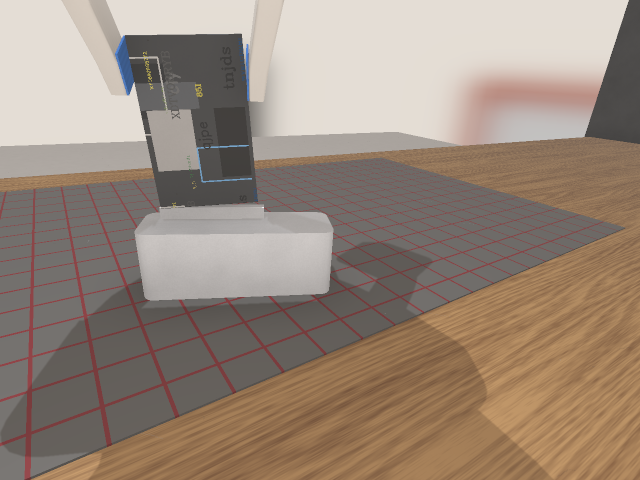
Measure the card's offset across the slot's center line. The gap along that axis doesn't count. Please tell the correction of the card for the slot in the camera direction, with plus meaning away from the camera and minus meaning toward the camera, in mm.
+6 mm
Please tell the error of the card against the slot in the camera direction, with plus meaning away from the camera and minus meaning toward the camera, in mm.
-6 mm
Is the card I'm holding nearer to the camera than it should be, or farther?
It's nearer than it should be.
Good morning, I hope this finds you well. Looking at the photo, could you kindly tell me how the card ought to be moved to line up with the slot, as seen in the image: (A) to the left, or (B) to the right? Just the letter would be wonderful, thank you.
B
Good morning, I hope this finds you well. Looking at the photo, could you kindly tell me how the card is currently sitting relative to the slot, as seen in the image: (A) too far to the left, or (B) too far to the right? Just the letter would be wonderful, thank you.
A
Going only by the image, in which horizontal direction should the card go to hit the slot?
Rightward
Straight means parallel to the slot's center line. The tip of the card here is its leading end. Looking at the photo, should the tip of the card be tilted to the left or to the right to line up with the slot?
To the left.
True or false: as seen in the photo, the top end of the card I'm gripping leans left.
True
